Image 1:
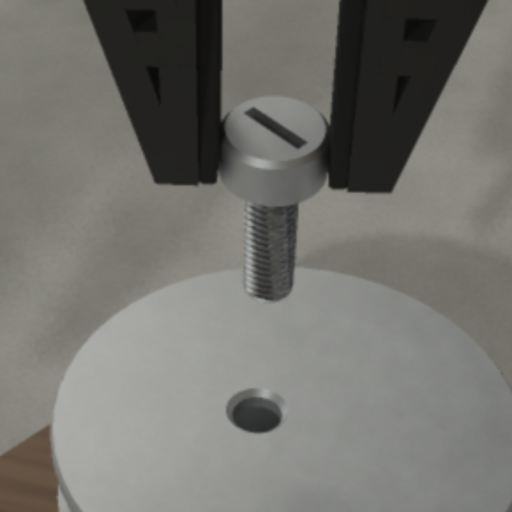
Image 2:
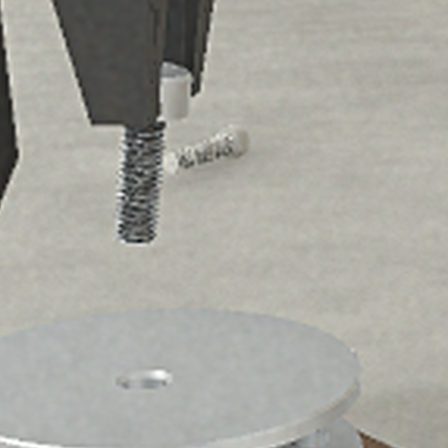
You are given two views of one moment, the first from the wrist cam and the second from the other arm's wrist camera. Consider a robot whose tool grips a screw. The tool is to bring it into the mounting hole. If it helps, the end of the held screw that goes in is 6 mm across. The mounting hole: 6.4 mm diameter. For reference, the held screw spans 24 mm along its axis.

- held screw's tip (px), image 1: (268, 285)
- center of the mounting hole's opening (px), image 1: (257, 410)
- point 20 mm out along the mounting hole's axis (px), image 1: (262, 288)
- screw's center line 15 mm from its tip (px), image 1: (272, 190)
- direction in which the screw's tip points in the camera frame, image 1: [0.01, 0.69, 0.73]
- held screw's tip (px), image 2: (134, 239)
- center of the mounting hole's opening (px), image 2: (144, 379)
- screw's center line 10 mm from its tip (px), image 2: (140, 168)
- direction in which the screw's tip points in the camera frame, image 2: [-0.12, 0.93, 0.35]
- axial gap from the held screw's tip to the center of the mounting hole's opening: 20.2 mm
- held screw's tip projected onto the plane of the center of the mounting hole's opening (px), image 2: (143, 377)
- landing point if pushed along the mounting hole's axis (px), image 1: (262, 408)

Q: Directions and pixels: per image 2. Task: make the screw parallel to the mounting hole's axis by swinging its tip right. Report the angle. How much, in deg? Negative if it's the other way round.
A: +8.2

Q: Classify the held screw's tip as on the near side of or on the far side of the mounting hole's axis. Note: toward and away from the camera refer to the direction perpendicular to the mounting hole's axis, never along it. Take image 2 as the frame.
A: far side

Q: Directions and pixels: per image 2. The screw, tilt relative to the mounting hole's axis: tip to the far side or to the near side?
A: far side

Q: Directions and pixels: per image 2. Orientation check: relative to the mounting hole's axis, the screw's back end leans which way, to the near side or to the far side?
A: near side
